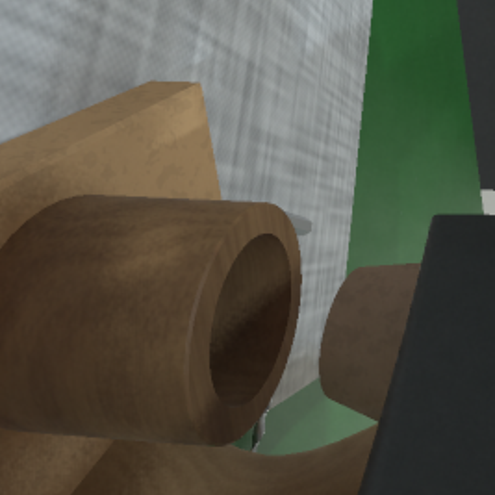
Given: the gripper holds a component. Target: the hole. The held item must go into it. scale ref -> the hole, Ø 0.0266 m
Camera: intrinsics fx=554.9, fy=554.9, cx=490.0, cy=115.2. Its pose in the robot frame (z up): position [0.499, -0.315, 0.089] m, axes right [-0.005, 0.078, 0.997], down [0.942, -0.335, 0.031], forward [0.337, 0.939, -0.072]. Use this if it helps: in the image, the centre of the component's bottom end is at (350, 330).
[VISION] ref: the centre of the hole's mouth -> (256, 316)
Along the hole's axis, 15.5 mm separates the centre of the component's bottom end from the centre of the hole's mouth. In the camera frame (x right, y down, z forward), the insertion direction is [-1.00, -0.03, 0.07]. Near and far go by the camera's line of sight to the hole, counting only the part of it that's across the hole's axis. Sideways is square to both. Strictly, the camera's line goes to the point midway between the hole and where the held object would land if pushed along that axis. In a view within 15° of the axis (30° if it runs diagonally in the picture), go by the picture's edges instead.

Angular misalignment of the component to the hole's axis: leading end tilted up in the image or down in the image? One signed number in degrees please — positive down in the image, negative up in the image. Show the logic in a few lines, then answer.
Leading end at (350, 330)
10 mm back along its center line: (408, 340)
If it were straight, that would be at (411, 334)
The difference has a component of 6.5 px down in the image
At about 6.73 px/mm, that's 6.5 / 6.73 = 1.0 mm
Its tail end leans asin(1.0 / 10) = 6° that way, so its leading end points up in the image
Final answer: -6
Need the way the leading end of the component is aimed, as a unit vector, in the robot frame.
[0.00, 0.14, -0.99]
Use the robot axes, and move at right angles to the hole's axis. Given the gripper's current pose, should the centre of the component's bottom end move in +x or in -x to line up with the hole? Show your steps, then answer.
Move down in the image ≈ -1.3 mm, along [0.75, -0.66, 0.00]
Move away from the camera ≈ -1.6 mm, along [0.66, 0.75, 0.00]
x: -1.3 × 0.75 + -1.6 × 0.66 = -2.0 mm
Final answer: -x
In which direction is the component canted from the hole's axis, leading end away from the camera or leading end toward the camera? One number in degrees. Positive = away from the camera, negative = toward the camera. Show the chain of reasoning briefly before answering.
If it were straight, the component would be seen about 74° from end-on
It's seen about 68° from end-on
Its tail end leans 74 - 68 = 6° toward the camera, so its leading end points away from the camera
Final answer: 6
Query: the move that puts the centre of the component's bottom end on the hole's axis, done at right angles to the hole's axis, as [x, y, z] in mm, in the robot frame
[-2.0, -0.3, 0.0]
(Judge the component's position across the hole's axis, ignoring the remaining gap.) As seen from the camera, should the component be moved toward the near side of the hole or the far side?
near
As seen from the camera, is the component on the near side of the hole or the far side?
far
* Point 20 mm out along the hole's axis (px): (376, 323)
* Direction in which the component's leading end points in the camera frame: [-0.98, -0.08, 0.20]
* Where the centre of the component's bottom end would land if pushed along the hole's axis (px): (259, 325)
